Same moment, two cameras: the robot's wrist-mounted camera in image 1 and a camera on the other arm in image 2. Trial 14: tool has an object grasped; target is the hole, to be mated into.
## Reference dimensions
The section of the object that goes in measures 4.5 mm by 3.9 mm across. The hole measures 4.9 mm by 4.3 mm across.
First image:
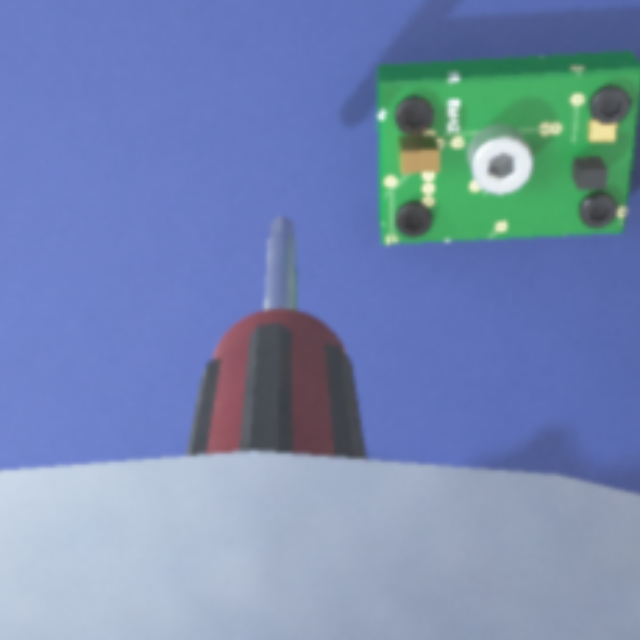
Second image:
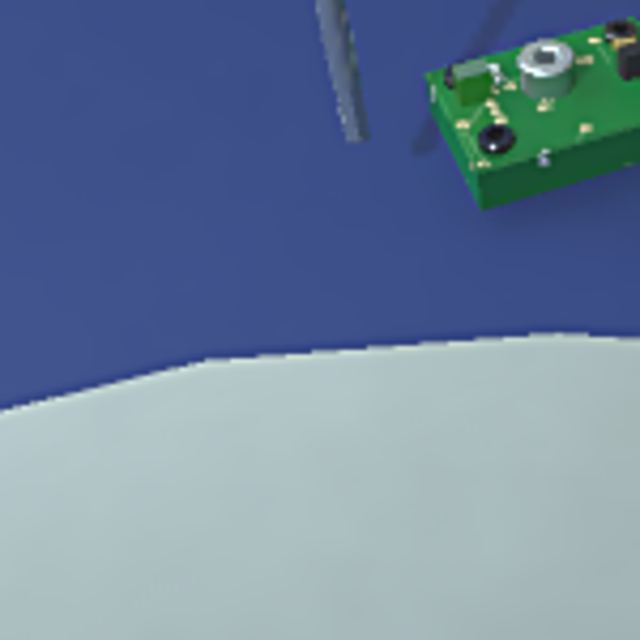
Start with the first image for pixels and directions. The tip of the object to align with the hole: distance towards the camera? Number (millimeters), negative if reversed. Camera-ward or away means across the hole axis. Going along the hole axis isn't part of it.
3.4
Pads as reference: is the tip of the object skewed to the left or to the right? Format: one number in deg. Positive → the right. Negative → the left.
0
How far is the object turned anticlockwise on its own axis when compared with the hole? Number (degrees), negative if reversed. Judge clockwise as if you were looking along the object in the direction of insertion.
-3
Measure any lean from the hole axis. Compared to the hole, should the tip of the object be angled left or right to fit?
Right.
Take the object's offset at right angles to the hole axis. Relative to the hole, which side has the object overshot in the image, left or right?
Left
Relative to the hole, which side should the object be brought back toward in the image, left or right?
Right
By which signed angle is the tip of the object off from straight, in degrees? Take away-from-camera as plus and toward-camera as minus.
+11°
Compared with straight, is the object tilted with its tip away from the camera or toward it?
It's tilted with its tip away from the camera.
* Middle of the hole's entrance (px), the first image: x=503, y=167
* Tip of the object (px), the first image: x=282, y=227
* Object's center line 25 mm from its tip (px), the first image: x=281, y=271
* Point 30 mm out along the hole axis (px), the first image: x=537, y=253
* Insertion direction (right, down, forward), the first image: [0.01, -0.55, 0.84]
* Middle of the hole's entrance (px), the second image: x=546, y=55
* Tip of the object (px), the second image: x=358, y=139
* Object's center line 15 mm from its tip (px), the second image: x=341, y=57
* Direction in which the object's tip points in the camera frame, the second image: [0.07, 0.83, 0.55]
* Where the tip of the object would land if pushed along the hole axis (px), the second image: x=359, y=141
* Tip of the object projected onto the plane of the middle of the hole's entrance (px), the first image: x=282, y=226
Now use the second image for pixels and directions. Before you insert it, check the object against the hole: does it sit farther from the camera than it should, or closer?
Closer
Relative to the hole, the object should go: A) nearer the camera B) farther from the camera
B
